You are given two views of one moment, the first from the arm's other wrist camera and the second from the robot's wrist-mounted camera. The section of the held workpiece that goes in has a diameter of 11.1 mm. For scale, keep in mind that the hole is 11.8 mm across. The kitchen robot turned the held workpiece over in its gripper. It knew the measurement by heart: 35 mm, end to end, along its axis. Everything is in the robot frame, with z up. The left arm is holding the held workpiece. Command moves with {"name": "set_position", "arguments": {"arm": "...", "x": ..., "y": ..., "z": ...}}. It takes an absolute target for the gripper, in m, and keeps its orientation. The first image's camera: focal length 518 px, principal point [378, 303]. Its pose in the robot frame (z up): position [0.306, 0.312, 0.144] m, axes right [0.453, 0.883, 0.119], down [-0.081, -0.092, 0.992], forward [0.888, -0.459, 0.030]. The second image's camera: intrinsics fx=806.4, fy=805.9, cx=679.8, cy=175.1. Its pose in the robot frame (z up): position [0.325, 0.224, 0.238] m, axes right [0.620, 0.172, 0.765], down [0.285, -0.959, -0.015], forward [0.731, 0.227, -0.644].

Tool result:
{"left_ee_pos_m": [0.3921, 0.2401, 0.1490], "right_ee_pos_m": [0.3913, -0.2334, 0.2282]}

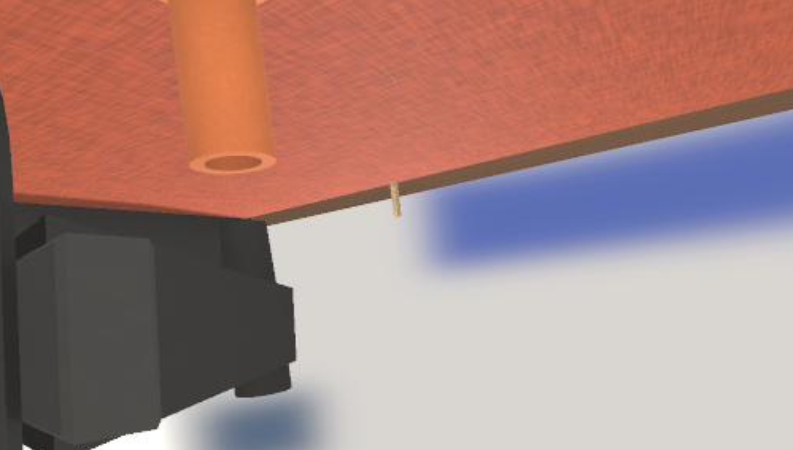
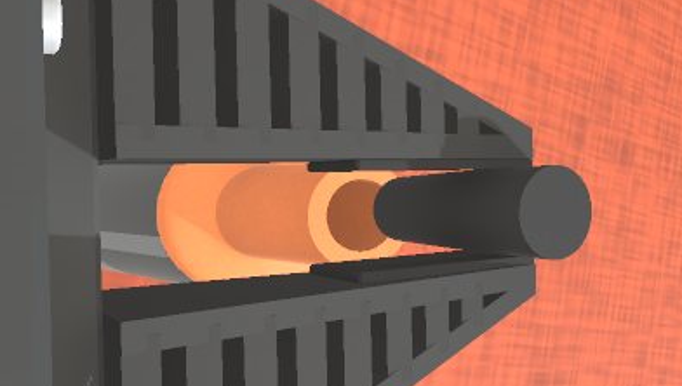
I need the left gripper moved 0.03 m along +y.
{"name": "set_position", "arguments": {"arm": "left", "x": 0.3921, "y": 0.2701, "z": 0.1490}}

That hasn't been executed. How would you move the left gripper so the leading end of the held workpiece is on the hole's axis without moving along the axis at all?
{"name": "set_position", "arguments": {"arm": "left", "x": 0.3929, "y": 0.2391, "z": 0.1490}}
